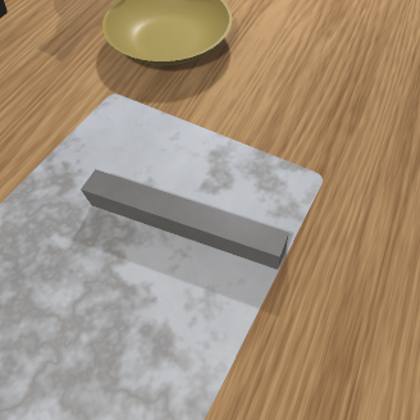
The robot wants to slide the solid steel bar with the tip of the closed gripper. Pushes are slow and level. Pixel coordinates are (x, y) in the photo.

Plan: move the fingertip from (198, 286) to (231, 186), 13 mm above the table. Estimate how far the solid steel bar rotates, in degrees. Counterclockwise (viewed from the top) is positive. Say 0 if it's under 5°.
39
